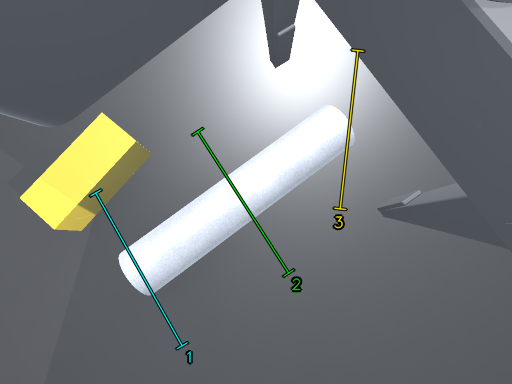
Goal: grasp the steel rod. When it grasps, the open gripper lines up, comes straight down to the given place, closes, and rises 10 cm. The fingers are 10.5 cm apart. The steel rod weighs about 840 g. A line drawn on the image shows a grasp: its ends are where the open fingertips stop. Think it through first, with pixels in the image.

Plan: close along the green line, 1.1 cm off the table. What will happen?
Open fingertips: [197, 131] and [288, 273]
Way in: clear.
The fingers overlap it by 1.9 cm from their tips.
Width at the pads: 3.0 cm
Once gripped, the pads press on it head-on.
Weight: about 840 g
Center of mass: [241, 196], 0.1 cm horizontally from the middle of where it's gripped
The pads can hold that.
Answer: It's held firmly, and lifts cleanly.
